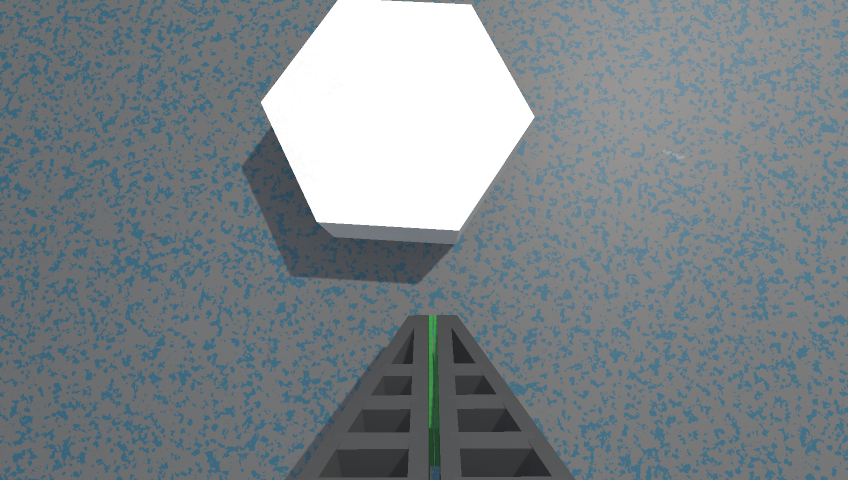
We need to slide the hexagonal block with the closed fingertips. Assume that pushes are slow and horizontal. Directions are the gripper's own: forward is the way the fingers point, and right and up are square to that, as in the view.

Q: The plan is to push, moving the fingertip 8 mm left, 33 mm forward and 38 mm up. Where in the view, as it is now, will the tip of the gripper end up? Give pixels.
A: (401, 141)

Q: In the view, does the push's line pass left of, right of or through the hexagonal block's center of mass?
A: Through it

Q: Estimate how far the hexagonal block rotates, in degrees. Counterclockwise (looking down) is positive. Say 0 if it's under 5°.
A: 0

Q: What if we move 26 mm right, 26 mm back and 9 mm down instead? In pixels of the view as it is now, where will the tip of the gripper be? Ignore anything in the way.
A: (556, 446)

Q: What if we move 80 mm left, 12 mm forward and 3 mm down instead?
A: (143, 313)
